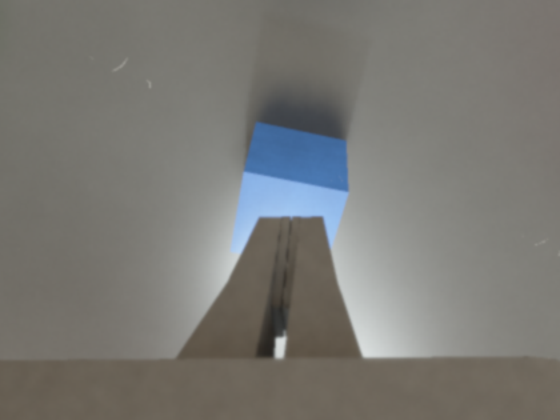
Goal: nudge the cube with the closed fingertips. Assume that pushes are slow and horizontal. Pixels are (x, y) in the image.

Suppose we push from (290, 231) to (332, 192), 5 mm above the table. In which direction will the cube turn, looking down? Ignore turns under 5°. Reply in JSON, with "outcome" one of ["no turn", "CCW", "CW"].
{"outcome": "CCW"}
